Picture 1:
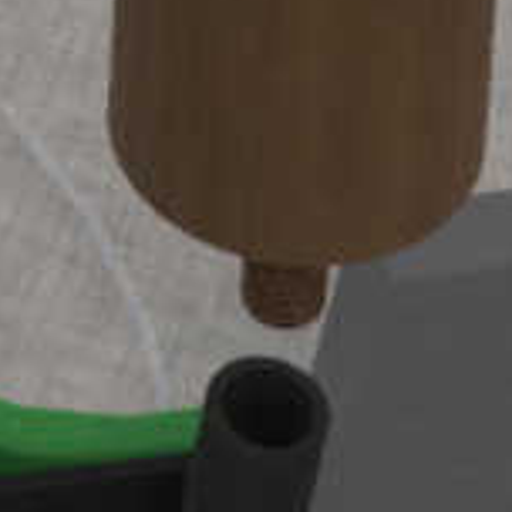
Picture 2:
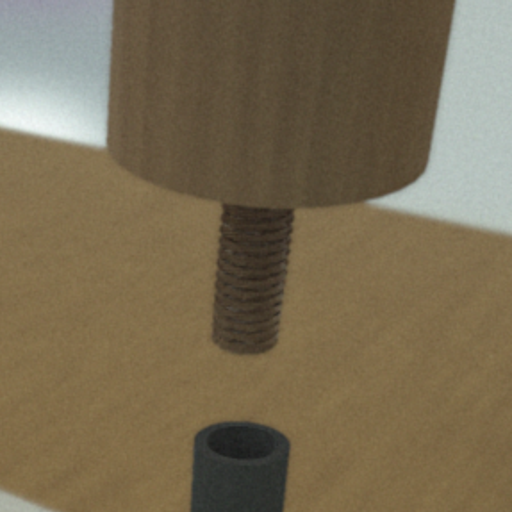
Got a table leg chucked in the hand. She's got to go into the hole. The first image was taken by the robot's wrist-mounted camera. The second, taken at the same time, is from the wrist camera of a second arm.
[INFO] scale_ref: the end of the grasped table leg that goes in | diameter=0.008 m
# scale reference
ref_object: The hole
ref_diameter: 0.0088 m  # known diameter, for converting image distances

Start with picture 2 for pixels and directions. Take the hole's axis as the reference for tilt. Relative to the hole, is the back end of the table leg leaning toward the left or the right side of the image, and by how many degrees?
Toward the right side, 2 degrees
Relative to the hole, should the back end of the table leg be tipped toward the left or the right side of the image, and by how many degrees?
Toward the left side, 2 degrees
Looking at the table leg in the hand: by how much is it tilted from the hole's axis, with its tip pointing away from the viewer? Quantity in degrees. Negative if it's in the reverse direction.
7
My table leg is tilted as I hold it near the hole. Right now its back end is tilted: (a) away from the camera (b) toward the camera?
b
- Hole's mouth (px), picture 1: [267, 407]
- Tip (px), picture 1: [283, 296]
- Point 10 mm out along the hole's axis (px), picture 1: [285, 329]
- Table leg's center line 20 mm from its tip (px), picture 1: [294, 133]
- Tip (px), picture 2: [244, 340]
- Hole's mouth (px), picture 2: [241, 442]
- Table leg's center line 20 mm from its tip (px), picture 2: [262, 166]
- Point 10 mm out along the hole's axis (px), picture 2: [247, 366]
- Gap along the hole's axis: 13.4 mm
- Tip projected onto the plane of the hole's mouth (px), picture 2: [236, 444]
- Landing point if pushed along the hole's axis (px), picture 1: [260, 402]
